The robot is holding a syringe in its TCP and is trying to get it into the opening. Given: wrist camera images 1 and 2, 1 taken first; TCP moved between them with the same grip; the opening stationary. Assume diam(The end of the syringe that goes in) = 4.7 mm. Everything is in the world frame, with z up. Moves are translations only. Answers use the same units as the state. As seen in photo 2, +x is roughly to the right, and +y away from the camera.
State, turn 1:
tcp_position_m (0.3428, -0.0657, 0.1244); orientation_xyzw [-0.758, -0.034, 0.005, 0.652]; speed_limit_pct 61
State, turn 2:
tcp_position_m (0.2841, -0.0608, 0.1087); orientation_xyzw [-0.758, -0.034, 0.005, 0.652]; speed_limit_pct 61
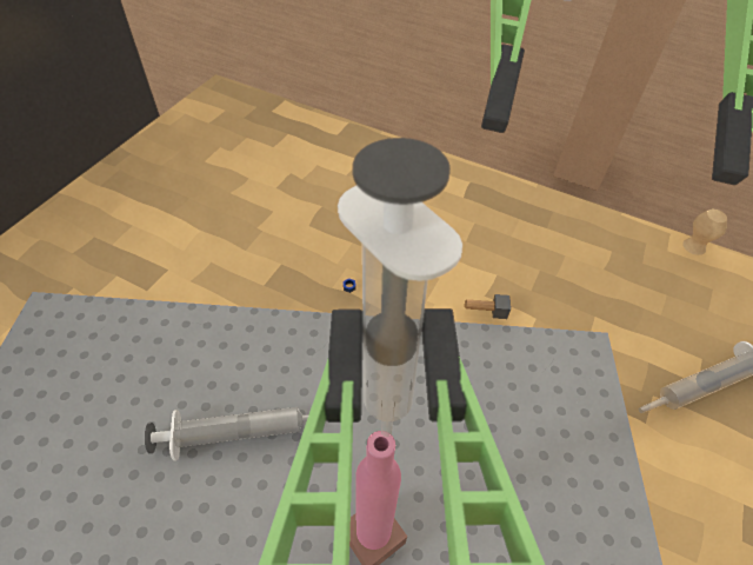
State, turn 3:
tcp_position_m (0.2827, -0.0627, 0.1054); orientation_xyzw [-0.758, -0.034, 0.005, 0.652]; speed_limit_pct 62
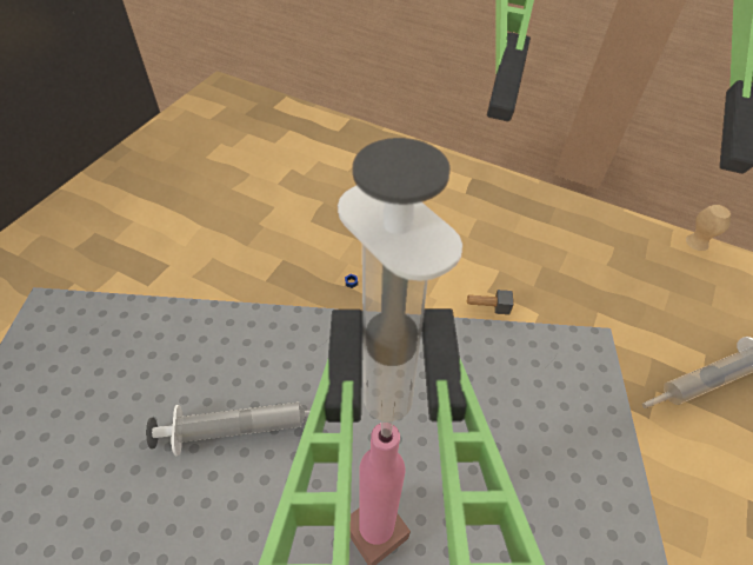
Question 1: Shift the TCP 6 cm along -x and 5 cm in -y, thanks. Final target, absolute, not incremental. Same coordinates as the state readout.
(0.2227, -0.1127, 0.1054)
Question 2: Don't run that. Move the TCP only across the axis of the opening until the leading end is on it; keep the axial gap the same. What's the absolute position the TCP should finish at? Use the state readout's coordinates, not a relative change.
(0.2826, -0.0614, 0.1054)
